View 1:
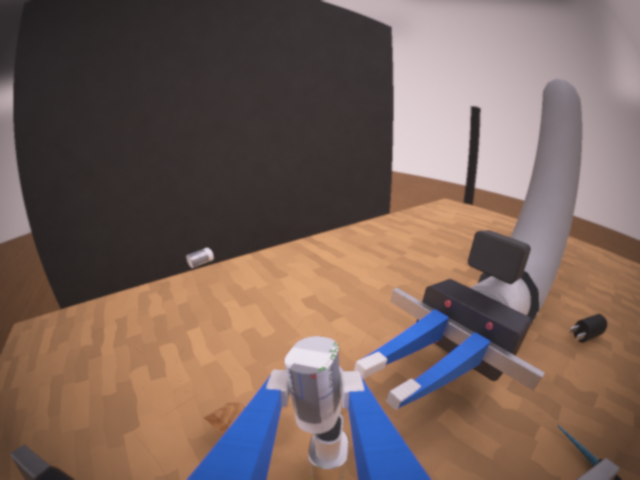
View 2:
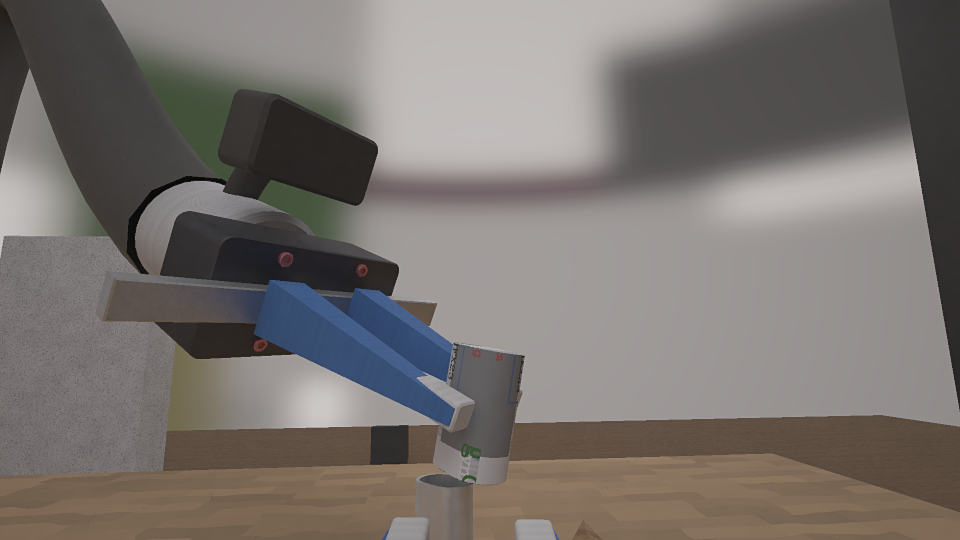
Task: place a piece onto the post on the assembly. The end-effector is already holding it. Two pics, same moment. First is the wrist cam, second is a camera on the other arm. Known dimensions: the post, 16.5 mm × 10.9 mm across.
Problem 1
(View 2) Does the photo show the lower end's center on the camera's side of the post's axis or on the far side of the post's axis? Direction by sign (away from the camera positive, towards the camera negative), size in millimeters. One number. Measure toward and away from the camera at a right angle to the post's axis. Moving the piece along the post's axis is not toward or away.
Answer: 0.4
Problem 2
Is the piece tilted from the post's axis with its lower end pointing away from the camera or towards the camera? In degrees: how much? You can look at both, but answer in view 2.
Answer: 3° away
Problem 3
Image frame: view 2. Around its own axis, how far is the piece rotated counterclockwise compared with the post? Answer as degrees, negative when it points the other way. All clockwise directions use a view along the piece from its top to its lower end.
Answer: -11
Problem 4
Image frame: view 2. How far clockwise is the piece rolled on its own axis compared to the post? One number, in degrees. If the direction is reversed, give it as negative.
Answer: 11
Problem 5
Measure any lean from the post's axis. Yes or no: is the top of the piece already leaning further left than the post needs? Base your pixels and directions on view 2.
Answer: no
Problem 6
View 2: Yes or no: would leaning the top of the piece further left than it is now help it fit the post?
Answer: yes
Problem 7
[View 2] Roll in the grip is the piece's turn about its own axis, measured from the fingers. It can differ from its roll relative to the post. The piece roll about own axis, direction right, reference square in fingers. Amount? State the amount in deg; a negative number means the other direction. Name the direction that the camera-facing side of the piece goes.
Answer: -20
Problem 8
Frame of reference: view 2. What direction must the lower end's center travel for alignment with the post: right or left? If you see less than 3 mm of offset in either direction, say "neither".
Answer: Left
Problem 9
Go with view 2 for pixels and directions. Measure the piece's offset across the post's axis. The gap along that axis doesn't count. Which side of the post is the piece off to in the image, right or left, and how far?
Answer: Right, 6.7 mm
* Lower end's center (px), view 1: (319, 413)
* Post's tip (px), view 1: (329, 426)
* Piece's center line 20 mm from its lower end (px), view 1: (315, 380)
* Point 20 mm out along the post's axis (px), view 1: (329, 401)
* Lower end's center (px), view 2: (468, 470)
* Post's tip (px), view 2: (444, 480)
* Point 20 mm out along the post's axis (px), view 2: (444, 403)
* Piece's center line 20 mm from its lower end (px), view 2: (480, 396)
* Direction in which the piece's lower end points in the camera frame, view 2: [-0.16, 0.98, -0.12]
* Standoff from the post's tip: 2.2 mm
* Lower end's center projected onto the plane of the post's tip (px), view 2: (468, 479)
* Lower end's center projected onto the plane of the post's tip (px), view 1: (319, 416)
